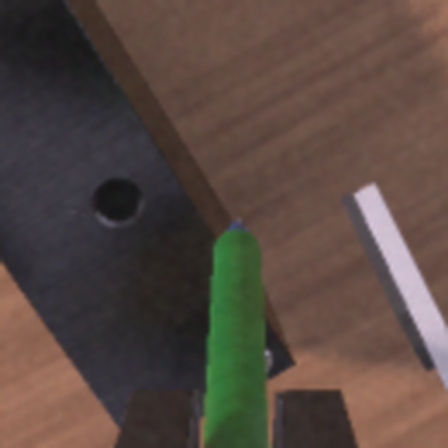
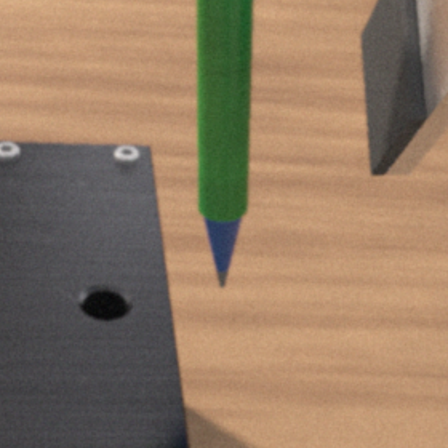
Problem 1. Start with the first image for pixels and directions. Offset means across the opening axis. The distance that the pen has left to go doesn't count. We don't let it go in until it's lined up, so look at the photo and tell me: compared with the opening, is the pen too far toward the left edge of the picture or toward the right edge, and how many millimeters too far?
Toward the right edge, 19.4 mm
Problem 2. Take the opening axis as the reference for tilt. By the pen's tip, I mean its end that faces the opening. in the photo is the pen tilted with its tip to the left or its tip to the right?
right
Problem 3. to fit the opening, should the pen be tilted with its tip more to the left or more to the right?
left
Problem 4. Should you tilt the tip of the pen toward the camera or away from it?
toward
